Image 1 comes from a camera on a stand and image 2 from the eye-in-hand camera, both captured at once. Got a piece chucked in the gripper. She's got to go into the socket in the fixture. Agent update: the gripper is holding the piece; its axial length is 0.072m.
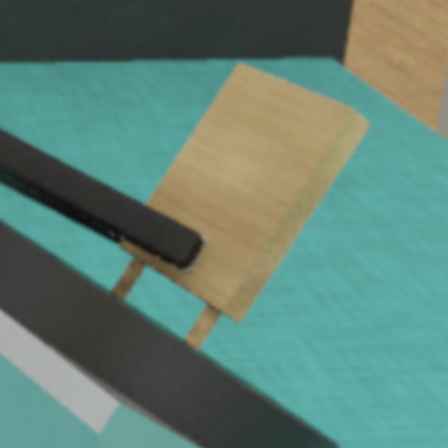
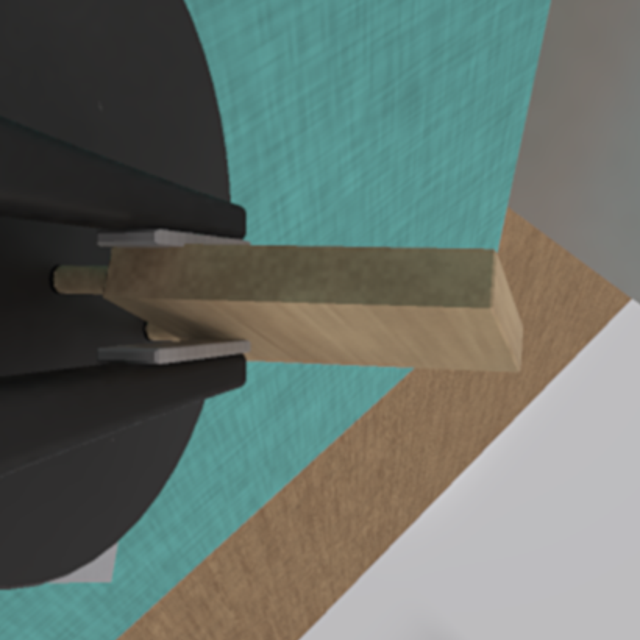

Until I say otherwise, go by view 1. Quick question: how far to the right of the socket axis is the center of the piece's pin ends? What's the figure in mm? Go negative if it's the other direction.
0.1
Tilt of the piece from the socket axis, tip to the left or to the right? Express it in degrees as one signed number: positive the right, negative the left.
0
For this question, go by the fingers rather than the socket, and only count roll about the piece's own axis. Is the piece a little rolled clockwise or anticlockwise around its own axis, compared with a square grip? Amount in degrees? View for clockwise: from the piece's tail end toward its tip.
17° clockwise
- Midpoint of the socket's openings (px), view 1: (151, 320)
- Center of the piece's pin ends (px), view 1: (152, 320)
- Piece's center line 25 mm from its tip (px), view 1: (204, 242)
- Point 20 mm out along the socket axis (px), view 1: (193, 258)
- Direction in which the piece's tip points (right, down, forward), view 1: [-0.54, 0.84, 0.03]
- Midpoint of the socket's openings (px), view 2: (107, 306)
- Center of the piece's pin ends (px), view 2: (109, 305)
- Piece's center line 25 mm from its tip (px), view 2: (240, 310)
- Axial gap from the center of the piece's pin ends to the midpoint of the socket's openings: 0.2 mm
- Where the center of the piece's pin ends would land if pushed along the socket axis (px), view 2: (108, 305)
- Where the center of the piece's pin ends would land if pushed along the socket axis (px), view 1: (151, 321)
